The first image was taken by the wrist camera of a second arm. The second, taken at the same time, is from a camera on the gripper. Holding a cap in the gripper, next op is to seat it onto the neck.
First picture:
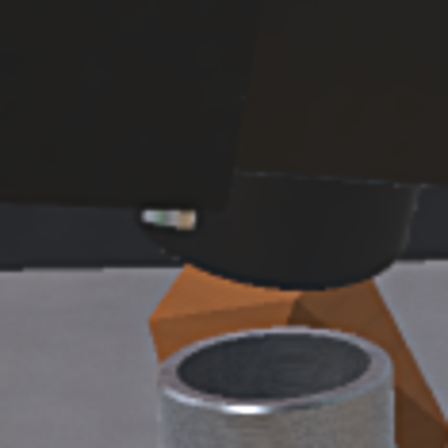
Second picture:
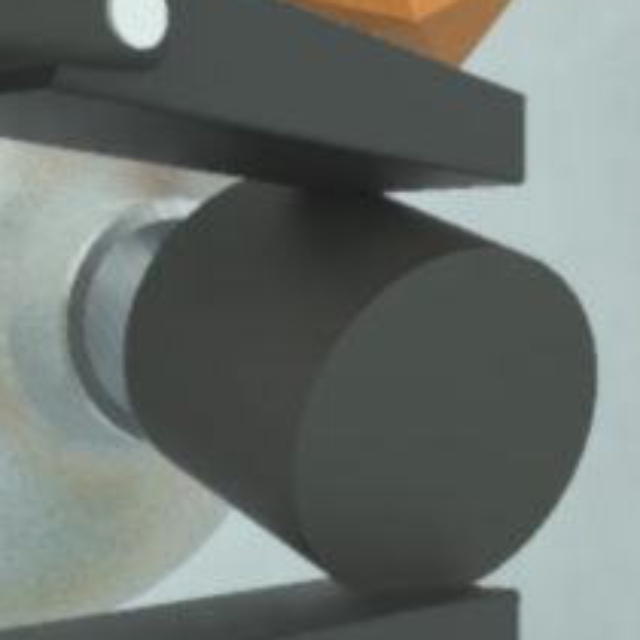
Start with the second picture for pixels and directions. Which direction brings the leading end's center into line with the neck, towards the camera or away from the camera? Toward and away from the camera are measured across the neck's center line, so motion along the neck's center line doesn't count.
Away

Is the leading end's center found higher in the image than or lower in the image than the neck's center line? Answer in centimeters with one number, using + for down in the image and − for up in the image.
0.1

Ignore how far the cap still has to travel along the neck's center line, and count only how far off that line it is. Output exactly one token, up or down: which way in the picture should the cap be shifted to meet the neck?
up

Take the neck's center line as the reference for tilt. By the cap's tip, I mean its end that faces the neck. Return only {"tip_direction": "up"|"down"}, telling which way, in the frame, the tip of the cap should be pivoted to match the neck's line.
{"tip_direction": "down"}

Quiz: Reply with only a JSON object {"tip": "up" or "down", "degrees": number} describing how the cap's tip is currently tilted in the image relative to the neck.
{"tip": "up", "degrees": 18}
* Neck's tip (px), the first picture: (274, 365)
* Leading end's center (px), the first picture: (267, 213)
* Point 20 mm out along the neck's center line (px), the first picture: (266, 197)
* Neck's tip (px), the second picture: (183, 323)
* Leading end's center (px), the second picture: (277, 328)
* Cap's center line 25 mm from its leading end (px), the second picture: (430, 413)
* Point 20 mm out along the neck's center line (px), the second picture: (292, 318)
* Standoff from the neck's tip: 1.8 cm
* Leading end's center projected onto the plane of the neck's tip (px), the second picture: (177, 331)
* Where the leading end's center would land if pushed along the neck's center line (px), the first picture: (274, 369)

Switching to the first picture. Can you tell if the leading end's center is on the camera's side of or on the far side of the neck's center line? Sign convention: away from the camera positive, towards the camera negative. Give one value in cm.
-0.1

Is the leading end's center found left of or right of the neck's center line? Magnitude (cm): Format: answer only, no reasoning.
0.0 cm
